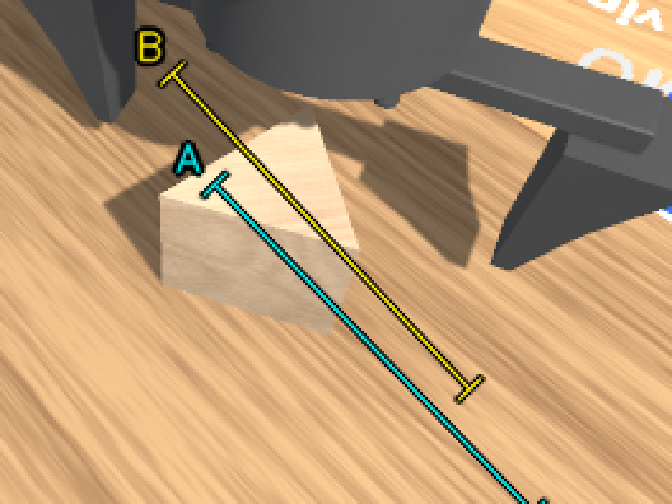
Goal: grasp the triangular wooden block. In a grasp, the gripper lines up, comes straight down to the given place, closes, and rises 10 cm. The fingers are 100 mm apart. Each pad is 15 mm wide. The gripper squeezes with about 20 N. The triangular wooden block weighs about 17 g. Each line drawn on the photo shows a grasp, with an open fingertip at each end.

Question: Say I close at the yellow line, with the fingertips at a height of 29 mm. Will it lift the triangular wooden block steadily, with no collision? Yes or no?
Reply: Yes
